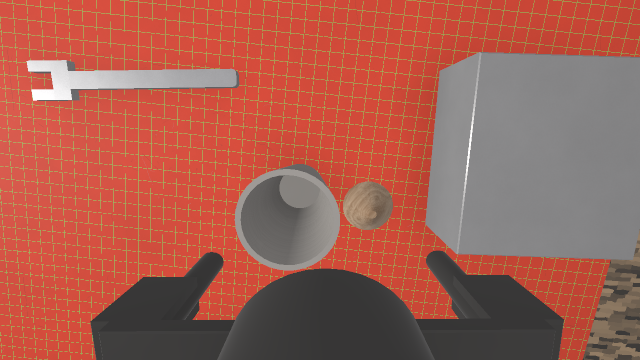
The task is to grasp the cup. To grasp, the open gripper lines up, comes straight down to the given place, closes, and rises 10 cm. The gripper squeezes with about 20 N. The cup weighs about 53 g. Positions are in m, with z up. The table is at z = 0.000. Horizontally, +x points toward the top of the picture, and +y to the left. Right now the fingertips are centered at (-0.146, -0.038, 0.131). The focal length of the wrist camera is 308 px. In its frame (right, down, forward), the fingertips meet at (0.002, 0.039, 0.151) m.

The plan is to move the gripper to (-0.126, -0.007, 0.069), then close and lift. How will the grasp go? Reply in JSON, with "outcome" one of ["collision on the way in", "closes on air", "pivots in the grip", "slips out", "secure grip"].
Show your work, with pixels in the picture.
Open fingertips: (206, 192) and (350, 191)
Their height above the table: 0.069 m
Way in: clear.
The fingers overlap it by 0.032 m from their tips.
Width at the pads: 0.058 m
Once gripped, the pads press on it about 15° from head-on.
Weight: about 53 g
Center of mass: (295, 200), 0.011 m horizontally from the middle of where it's gripped
The pads can hold that.
Answer: {"outcome": "secure grip"}

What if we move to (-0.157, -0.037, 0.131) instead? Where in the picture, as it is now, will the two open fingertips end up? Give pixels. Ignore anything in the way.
(224, 280) and (421, 279)

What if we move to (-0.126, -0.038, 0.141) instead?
(215, 227) and (434, 225)

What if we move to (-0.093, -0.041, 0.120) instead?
(233, 149) and (430, 146)

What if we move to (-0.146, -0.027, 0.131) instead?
(203, 260) and (402, 258)

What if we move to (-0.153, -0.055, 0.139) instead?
(256, 279) and (464, 277)

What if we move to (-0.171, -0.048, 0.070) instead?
(268, 255) and (408, 254)

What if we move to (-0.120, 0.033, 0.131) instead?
(74, 208) and (278, 206)

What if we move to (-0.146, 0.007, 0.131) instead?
(134, 259) and (333, 258)
